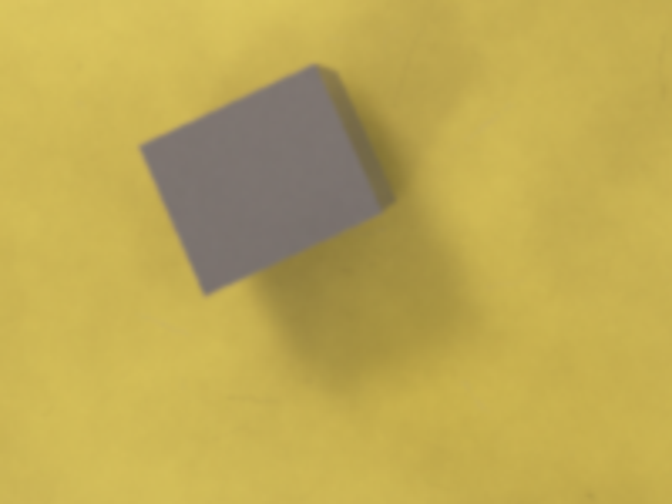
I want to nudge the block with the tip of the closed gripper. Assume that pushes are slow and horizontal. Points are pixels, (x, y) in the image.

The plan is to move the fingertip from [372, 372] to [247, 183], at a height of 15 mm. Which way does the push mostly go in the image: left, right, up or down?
up

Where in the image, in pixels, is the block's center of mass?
[276, 174]

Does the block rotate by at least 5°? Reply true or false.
true
